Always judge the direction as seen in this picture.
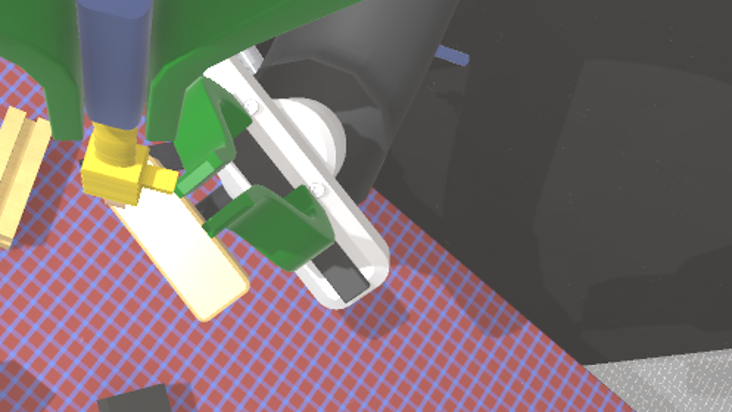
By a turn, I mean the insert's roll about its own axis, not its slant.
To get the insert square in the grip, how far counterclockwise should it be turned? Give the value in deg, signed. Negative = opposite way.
15
